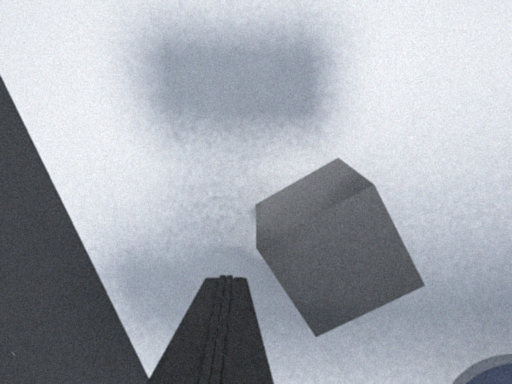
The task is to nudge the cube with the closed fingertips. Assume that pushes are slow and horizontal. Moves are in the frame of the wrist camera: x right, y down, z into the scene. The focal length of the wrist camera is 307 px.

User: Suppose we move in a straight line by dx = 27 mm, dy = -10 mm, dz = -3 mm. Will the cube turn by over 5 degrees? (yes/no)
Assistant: no
